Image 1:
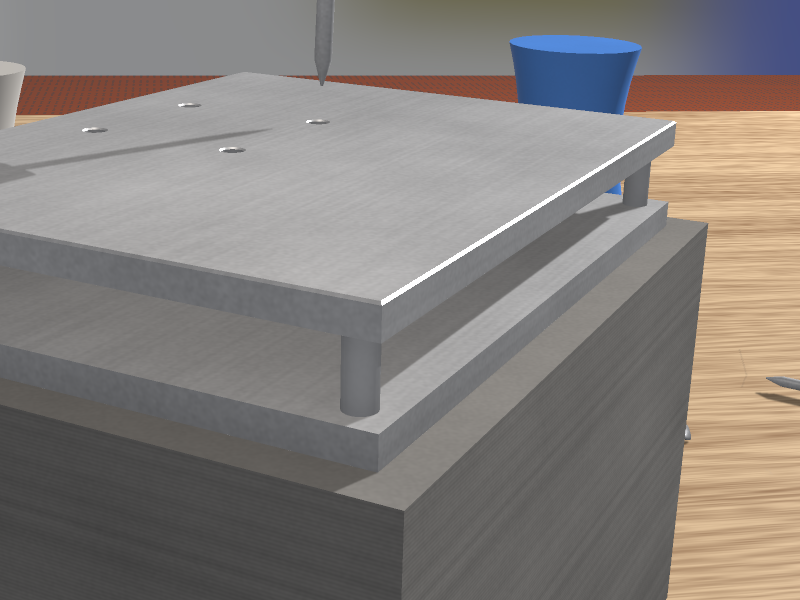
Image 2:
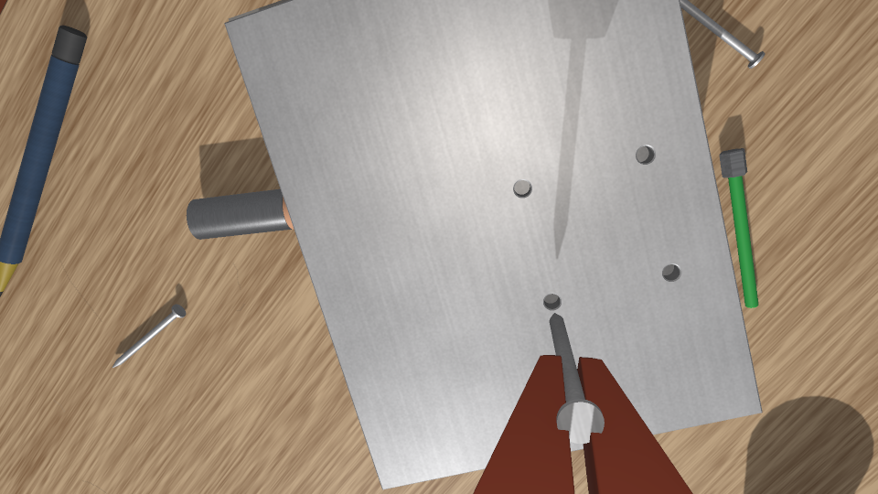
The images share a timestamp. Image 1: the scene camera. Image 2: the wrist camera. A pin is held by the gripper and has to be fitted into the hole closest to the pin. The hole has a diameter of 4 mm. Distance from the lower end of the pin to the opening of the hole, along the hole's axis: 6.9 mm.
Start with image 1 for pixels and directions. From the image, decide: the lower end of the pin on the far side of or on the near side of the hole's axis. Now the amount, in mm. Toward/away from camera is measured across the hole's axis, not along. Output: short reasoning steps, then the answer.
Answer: Image 1: tip at (321, 85), hole at (318, 121)
Image 2: tip at (554, 313), hole at (552, 301)
Let g be the gap along the axis, d the offset away from image 1's camera, and s the offset to the right in image 1
s ≈ 0.7 mm
In image 1 it looks 6.9 mm out along the axis: 0.98 g + 0.2 d = 6.9
In image 2 it looks 2.9 mm out along the axis: 0.31 g + 0.85 d + 0.42 s = 2.9
Solving: g = 6.9 mm, d = 0.5 mm
Answer: 0.5 mm to the far side
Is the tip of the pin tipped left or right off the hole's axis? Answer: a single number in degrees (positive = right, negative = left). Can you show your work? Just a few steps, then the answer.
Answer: Tip at (321, 85)
10 mm back along its center line: (324, 32)
If it were straight, that would be at (322, 32)
The difference has a component of 2.0 px right
At about 5.31 px/mm, that's 2.0 / 5.31 = 0.4 mm
Its tail end leans asin(0.4 / 10) = 2° that way, so its tip points left
Answer: -2
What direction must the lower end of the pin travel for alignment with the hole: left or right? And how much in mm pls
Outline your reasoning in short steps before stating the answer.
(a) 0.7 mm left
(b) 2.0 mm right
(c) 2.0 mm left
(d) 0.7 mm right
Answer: Tip at (321, 85), hole at (318, 121)
Gap along the axis ≈ 6.9 mm
Pushed straight in, it lands at (321, 121)
Its miss has a component of 3.5 px right
Scale that way ≈ 5.2 px/mm
Offset = 3.5 / 5.2 = 0.7 mm
Answer: a
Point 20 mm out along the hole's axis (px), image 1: (318, 16)
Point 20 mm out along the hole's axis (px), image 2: (561, 329)
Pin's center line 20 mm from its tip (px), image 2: (562, 347)
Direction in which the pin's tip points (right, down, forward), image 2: [0.11, -0.24, 0.96]
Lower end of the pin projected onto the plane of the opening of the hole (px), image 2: (551, 305)
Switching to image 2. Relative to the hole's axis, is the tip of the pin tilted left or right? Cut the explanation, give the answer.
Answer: Right
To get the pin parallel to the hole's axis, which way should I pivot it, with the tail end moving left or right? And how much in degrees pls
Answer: 2° right
